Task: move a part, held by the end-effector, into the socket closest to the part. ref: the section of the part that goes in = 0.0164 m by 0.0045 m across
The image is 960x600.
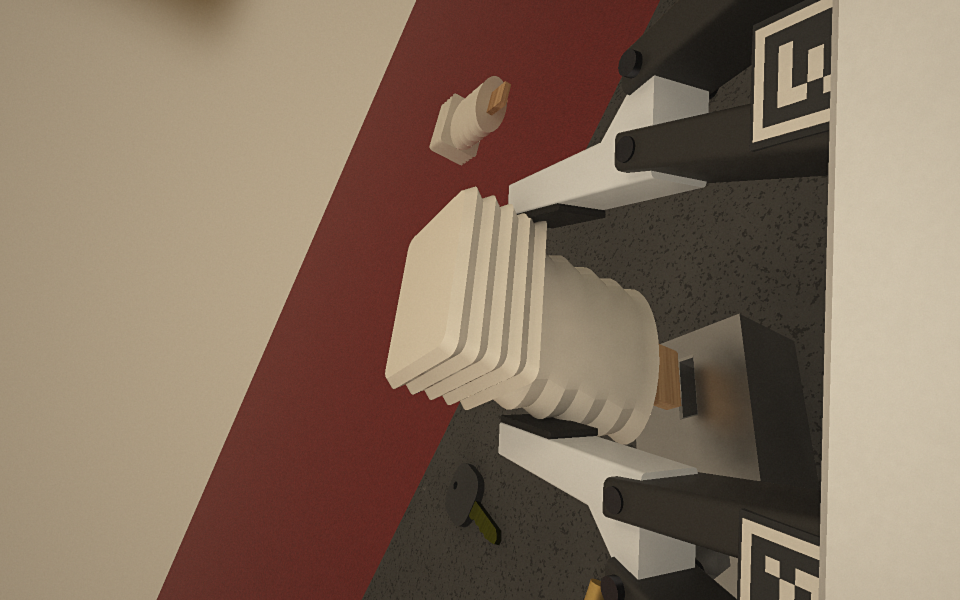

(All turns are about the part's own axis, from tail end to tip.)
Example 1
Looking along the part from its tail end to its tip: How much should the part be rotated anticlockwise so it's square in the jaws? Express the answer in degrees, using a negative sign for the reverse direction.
-22

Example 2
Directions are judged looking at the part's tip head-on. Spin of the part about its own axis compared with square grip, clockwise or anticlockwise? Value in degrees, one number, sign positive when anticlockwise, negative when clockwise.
-22

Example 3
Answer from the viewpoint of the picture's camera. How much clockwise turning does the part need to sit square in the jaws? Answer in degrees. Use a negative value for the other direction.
+22
